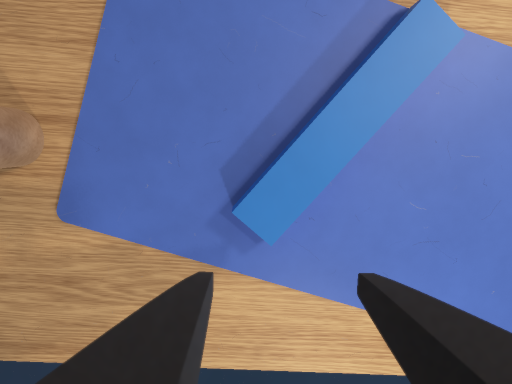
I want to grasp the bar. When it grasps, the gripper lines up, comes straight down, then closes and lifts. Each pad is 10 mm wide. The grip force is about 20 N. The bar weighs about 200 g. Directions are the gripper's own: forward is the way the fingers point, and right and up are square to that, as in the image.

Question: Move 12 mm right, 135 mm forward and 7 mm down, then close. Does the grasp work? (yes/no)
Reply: no

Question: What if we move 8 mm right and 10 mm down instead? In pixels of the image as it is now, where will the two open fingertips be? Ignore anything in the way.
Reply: (231, 303) and (373, 304)

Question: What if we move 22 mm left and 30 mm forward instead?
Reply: (176, 257) and (296, 258)
